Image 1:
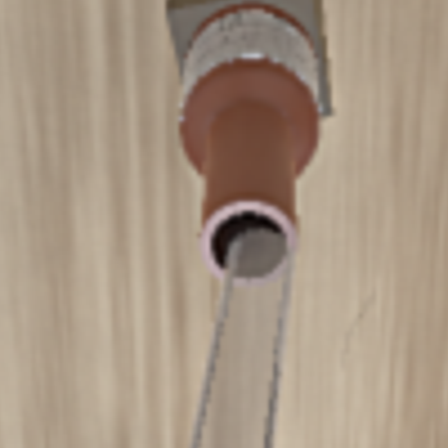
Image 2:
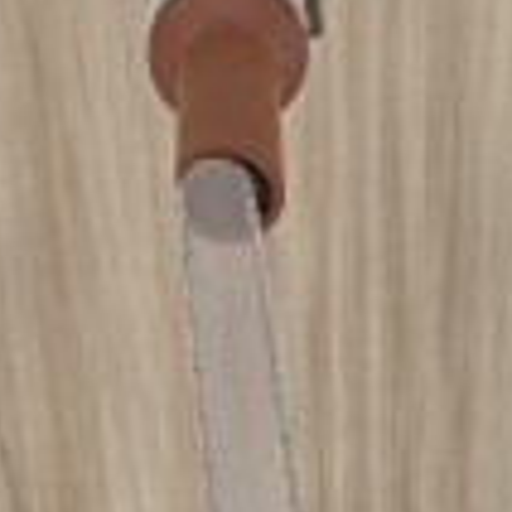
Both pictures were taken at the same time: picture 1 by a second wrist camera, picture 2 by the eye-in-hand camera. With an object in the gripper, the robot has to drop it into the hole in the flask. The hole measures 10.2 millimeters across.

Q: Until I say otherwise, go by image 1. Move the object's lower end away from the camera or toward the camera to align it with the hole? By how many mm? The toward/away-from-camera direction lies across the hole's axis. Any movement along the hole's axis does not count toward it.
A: toward, 1.5 mm
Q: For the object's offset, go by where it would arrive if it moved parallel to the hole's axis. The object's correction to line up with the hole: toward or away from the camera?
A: Toward
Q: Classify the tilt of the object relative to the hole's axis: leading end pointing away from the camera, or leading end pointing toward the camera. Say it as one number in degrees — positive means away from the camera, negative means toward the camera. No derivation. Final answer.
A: 5
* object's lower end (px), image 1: [261, 261]
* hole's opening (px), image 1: [248, 245]
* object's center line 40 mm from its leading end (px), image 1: [237, 412]
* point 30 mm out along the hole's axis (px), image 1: [247, 371]
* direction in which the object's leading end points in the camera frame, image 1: [0.11, -0.49, 0.86]
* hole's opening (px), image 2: [229, 196]
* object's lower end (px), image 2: [214, 192]
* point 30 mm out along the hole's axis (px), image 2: [231, 346]
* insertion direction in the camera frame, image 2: [-0.04, -0.65, 0.76]
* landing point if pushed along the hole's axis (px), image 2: [214, 185]
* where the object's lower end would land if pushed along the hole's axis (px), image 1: [261, 255]
